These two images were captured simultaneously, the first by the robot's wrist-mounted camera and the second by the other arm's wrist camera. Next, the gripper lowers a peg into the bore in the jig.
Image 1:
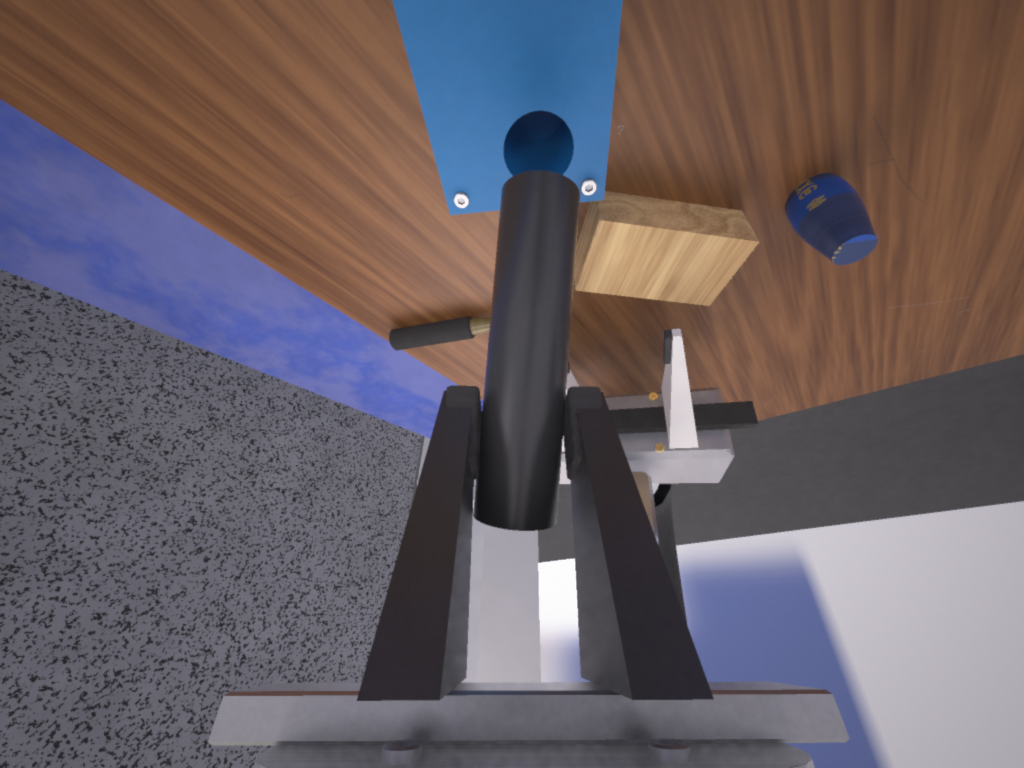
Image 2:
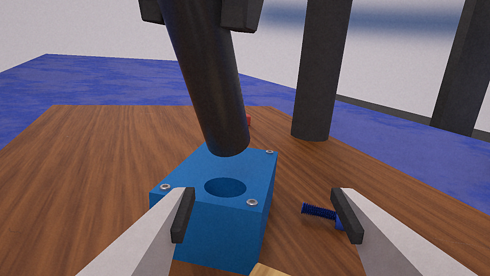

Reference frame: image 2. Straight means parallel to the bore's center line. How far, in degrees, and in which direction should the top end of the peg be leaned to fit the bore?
13° to the right

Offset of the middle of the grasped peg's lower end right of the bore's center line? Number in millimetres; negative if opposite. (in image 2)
0

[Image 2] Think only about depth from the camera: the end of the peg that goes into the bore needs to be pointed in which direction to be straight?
Toward the camera

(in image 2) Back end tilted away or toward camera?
toward

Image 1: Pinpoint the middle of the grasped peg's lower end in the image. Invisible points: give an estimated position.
(540, 195)

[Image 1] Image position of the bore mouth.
(538, 151)

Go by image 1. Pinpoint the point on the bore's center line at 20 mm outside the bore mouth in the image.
(539, 186)

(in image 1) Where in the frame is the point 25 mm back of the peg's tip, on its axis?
(533, 285)

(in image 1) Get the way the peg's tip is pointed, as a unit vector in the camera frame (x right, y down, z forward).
[0.08, -0.99, 0.07]

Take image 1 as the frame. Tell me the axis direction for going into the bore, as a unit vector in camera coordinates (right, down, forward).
[0.02, -0.83, 0.56]

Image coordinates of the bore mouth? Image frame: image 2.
(225, 186)

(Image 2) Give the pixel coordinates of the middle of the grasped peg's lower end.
(228, 140)

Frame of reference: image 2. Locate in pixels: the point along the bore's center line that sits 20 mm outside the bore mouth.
(227, 150)

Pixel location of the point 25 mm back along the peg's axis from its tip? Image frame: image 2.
(217, 99)

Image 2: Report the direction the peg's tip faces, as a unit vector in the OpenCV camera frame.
[0.14, 0.70, 0.70]

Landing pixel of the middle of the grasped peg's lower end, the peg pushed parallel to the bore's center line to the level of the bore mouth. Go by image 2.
(225, 186)

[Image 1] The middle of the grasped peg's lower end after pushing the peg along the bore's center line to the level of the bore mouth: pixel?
(538, 151)

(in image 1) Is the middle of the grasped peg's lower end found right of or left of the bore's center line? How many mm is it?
0 mm
